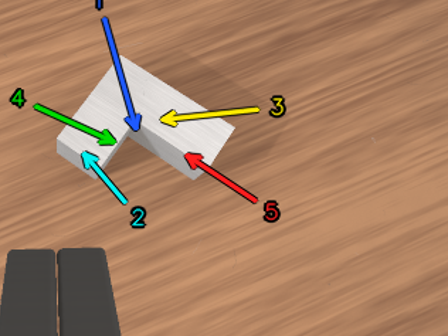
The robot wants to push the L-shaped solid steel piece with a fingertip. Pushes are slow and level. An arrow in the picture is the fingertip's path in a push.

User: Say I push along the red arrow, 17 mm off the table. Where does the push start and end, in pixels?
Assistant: From [255, 200] to [187, 155]

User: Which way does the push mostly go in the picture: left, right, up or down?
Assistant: left

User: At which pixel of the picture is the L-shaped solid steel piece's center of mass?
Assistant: [137, 124]

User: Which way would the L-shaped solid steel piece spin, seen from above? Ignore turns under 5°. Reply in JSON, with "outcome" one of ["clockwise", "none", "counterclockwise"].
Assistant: {"outcome": "none"}
